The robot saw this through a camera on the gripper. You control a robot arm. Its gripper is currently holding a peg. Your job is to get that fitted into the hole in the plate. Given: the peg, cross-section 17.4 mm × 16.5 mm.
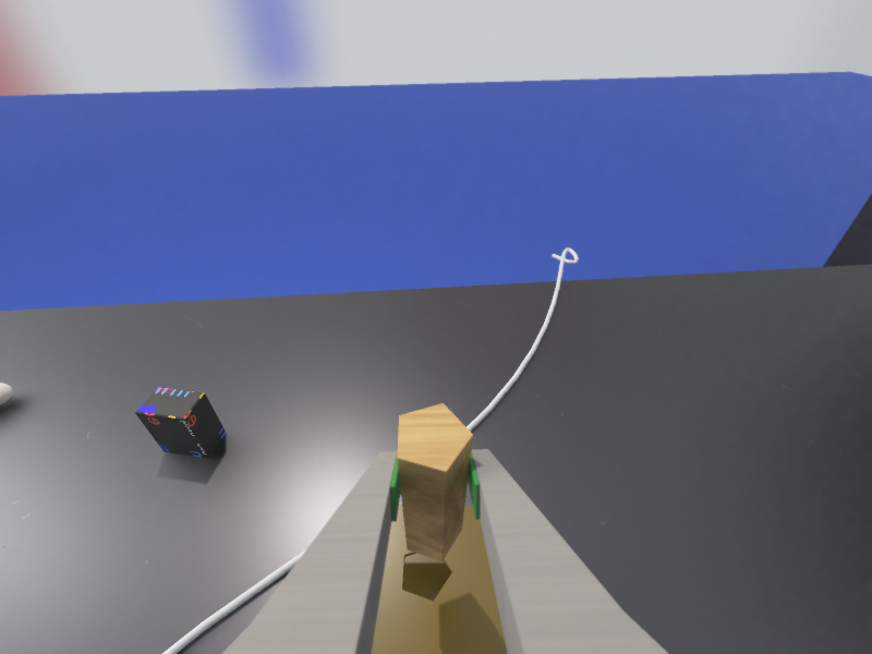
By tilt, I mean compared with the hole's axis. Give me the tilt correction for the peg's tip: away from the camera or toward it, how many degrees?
Toward the camera, 2.9°

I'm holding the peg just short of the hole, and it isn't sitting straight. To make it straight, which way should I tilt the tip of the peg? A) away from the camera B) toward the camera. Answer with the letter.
B

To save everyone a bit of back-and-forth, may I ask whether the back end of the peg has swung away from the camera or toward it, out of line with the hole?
Toward

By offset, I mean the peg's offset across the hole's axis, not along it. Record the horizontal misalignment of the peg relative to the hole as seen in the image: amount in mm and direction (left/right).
2.8 mm right

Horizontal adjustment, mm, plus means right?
-2.8 mm
